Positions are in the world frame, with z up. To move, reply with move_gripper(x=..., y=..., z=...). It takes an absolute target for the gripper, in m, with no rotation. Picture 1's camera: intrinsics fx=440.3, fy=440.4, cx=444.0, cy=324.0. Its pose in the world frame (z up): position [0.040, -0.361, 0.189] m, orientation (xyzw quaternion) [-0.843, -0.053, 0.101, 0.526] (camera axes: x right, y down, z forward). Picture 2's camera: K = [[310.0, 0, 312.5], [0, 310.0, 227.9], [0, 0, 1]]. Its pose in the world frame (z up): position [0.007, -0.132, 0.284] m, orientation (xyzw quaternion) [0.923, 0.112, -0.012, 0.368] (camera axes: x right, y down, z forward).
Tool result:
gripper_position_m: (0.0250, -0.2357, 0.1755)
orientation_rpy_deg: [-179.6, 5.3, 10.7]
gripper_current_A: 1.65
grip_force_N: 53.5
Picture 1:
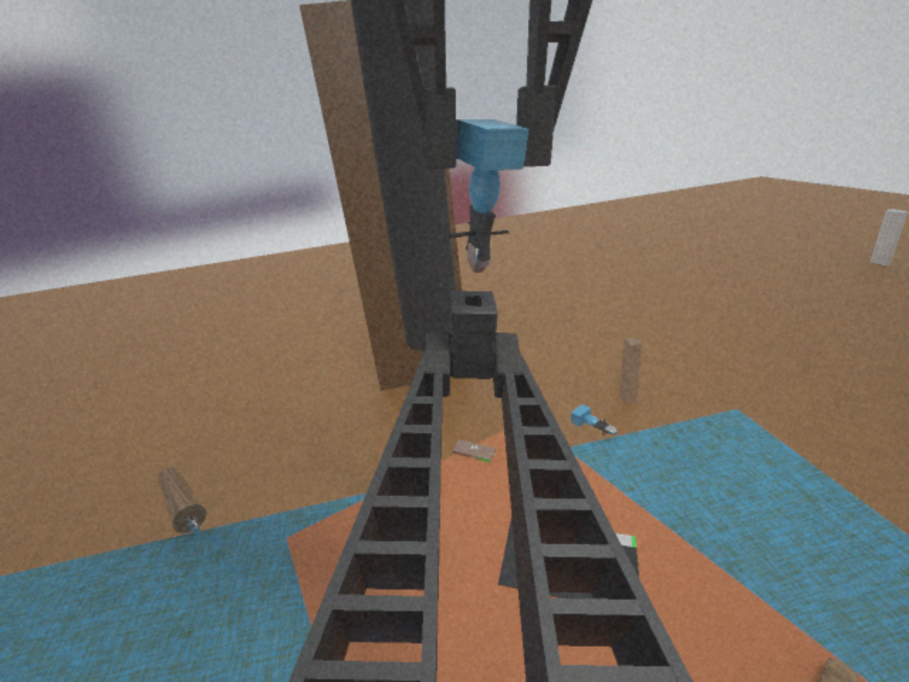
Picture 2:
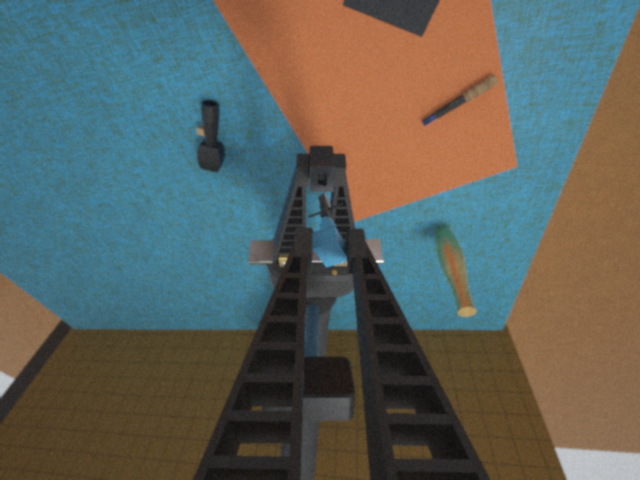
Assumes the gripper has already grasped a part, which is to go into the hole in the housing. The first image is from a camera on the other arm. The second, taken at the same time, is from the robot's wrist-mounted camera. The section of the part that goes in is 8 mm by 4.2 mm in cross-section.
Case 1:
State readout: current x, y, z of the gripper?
(0.0250, -0.2357, 0.1755)

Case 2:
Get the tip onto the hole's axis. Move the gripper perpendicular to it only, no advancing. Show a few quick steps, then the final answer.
Now at (0.0250, -0.2357, 0.1755)
Move by (-0.0007, 0.0026, 0.0000)
x: 0.0250 - 0.0007 = 0.0243
y: -0.2357 + 0.0026 = -0.2331
z: 0.1755 + 0.0000 = 0.1755
Answer: move_gripper(x=0.0243, y=-0.2331, z=0.1755)

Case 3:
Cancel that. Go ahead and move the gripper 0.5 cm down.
move_gripper(x=0.0250, y=-0.2357, z=0.1705)
